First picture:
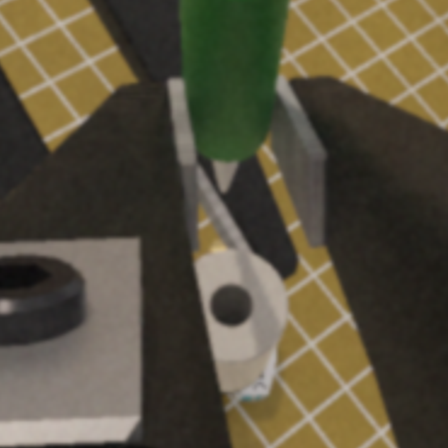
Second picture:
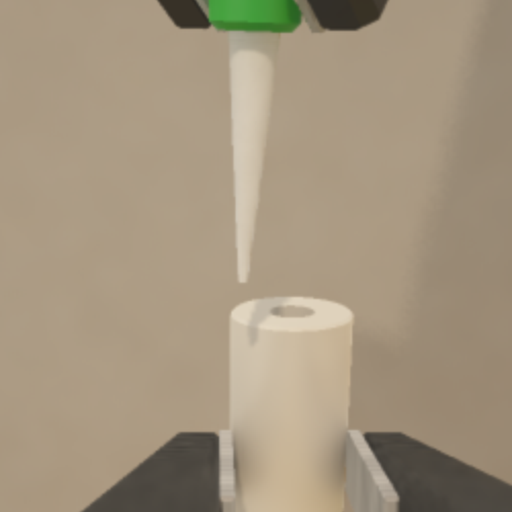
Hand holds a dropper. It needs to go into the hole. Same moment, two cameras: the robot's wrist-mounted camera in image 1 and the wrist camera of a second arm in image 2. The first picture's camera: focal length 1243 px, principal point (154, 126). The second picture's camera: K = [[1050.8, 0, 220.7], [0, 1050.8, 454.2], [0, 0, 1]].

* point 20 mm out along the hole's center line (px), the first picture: (238, 275)

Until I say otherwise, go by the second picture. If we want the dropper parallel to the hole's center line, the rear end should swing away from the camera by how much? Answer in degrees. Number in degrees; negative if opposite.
0

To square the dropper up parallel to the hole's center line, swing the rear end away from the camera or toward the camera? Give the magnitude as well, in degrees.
0 deg

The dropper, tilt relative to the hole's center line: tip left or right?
left

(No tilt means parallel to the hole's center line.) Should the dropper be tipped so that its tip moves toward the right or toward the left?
Its tip should move toward the right.
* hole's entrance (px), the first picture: (231, 305)

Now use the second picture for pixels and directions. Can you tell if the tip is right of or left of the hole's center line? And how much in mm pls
left, 7 mm

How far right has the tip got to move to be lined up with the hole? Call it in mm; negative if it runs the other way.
7
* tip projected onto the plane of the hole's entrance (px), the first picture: (221, 202)
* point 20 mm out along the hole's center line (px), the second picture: (295, 171)
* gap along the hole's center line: 8 mm
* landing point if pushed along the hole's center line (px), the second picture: (242, 340)
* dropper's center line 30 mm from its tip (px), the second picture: (254, 34)
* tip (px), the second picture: (243, 281)
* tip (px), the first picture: (223, 187)

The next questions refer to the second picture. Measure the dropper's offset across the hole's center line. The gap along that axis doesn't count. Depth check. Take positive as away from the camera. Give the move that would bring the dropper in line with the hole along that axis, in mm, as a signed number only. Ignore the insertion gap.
+15

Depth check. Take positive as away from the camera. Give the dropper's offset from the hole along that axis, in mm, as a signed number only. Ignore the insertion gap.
-15
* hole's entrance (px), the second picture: (291, 311)
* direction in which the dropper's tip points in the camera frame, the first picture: [0.04, 0.32, 0.95]

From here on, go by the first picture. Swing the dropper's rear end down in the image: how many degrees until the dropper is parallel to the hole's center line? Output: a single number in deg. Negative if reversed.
-1

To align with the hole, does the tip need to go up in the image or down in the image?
down
